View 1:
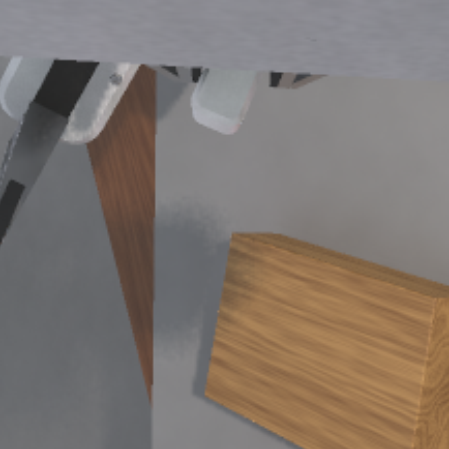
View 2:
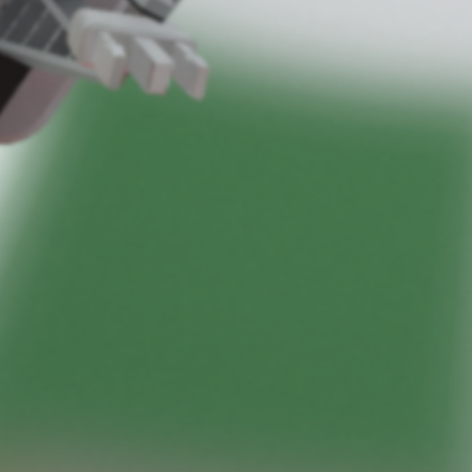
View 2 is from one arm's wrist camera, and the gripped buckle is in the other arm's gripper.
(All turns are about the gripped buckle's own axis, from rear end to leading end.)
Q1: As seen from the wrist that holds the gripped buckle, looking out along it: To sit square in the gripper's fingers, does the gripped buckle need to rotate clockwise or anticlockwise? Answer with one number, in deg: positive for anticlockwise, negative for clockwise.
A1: +20
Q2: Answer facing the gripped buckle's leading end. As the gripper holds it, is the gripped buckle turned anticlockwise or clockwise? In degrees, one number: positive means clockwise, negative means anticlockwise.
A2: -20
